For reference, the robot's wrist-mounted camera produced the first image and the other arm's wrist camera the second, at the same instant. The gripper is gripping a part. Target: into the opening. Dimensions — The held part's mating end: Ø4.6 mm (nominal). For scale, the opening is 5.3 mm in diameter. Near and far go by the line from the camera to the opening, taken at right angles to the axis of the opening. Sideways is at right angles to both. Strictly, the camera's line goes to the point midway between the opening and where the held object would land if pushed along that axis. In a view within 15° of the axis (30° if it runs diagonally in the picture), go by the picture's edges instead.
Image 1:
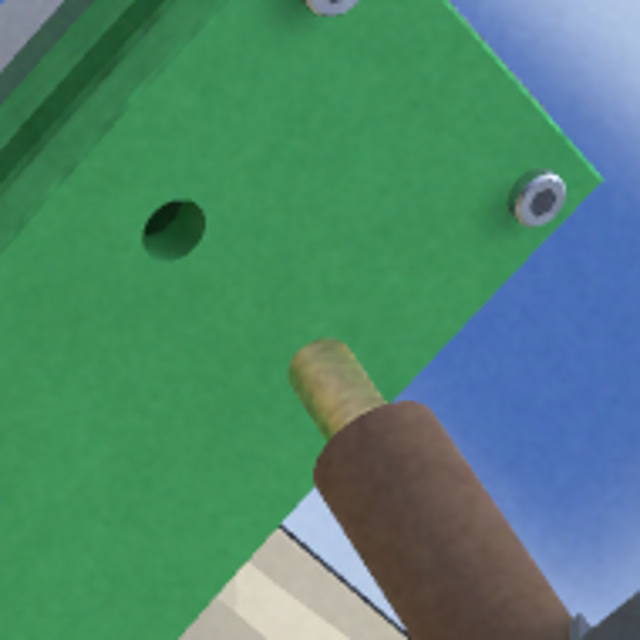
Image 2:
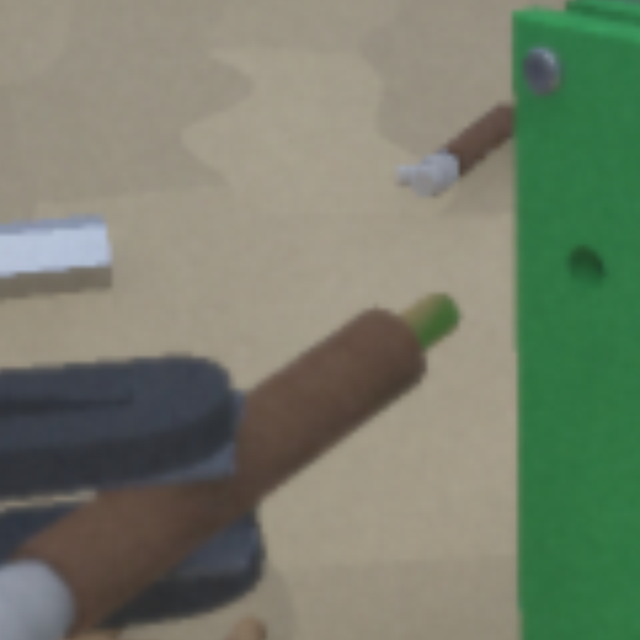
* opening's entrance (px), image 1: [174, 230]
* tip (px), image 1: [315, 360]
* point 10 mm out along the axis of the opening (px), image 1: [232, 293]
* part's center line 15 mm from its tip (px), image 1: [421, 521]
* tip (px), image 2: [444, 310]
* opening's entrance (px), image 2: [586, 268]
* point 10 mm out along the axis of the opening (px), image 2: [523, 292]
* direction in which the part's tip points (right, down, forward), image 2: [0.51, -0.42, 0.75]
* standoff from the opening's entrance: 21.4 mm
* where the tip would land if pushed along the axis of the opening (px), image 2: [583, 258]
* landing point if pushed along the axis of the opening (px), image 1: [181, 217]
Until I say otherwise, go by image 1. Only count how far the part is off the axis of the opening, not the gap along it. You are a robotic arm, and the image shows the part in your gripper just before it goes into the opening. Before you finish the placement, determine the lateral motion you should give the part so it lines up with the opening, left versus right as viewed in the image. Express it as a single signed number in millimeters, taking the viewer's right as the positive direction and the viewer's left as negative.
-1.1 mm
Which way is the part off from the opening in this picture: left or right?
right
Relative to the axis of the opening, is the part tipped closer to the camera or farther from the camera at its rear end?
farther
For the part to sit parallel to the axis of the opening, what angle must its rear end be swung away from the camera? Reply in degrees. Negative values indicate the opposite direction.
-8
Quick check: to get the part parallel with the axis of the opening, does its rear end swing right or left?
right
